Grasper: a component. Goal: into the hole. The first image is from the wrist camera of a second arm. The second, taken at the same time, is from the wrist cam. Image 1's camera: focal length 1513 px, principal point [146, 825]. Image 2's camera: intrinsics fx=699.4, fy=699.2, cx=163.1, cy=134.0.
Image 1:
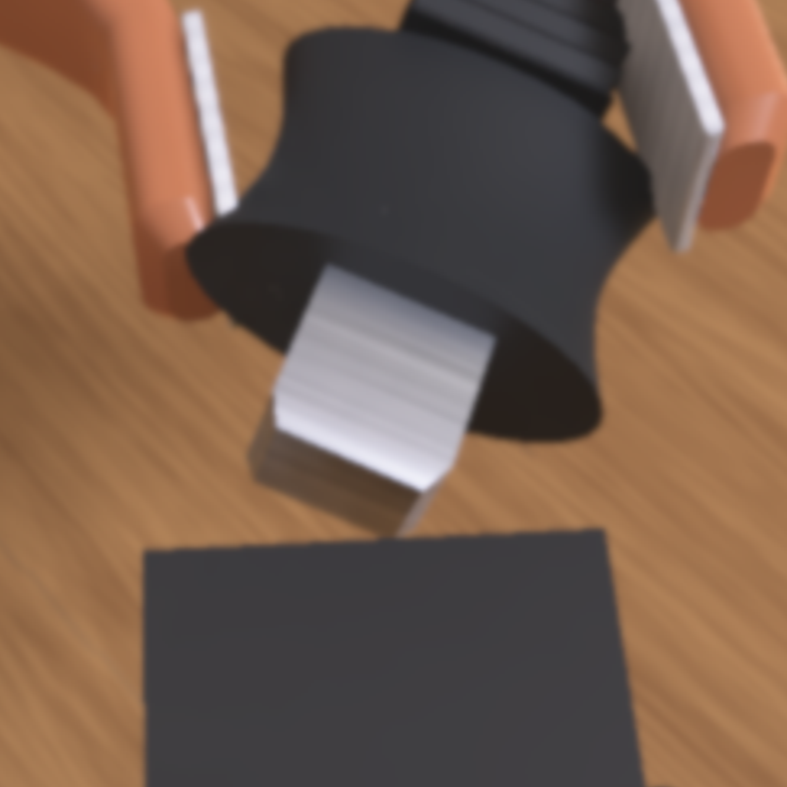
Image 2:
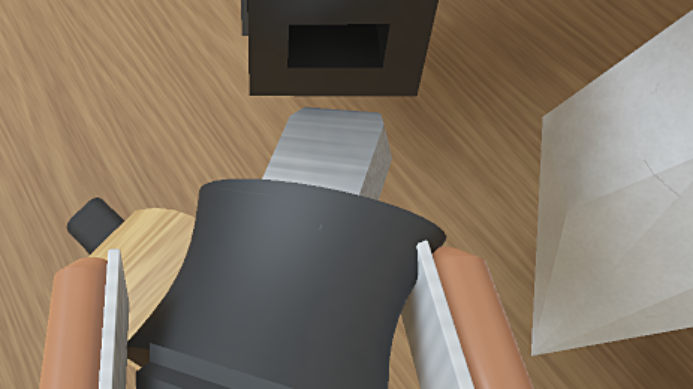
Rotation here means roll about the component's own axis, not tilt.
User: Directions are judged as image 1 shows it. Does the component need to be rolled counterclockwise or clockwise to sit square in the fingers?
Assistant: Counterclockwise

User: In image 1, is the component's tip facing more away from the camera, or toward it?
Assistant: Toward

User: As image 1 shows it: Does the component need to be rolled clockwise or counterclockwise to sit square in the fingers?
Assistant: Counterclockwise

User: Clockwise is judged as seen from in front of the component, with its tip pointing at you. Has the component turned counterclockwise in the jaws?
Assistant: No
